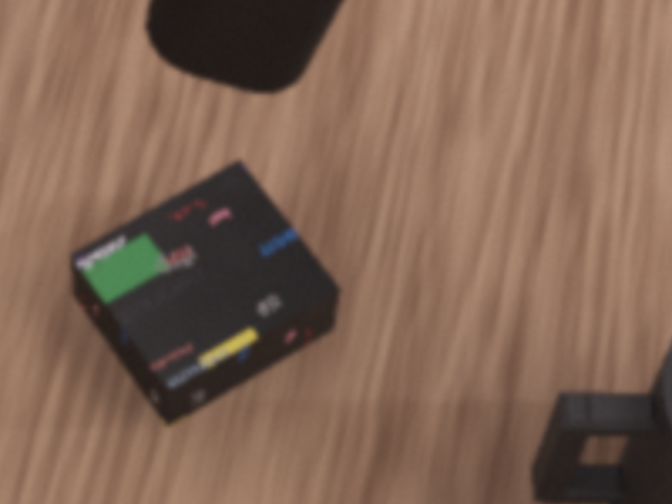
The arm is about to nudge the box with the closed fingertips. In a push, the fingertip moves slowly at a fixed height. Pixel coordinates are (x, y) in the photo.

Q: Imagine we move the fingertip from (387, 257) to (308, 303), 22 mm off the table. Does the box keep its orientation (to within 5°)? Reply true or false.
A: false
